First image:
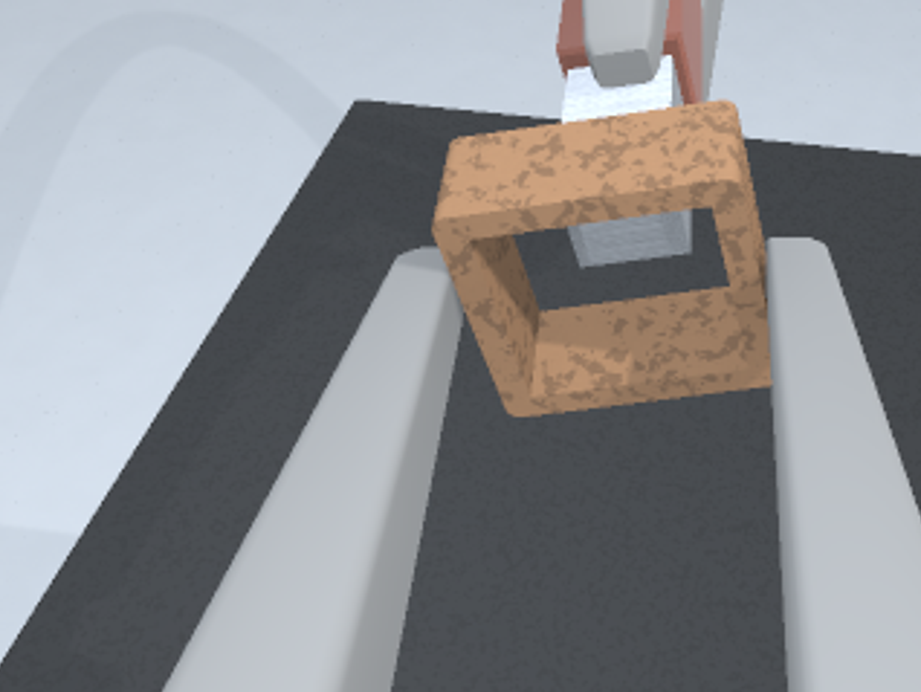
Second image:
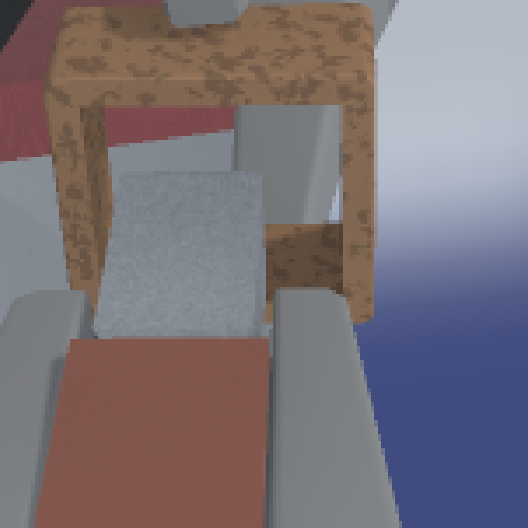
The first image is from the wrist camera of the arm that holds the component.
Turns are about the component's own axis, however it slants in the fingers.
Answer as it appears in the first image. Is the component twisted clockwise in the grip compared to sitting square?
no
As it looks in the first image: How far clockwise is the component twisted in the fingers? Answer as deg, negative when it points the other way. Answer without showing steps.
-7.5
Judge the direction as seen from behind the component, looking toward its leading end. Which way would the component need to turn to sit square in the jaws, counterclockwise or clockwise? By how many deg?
clockwise, 7.5°
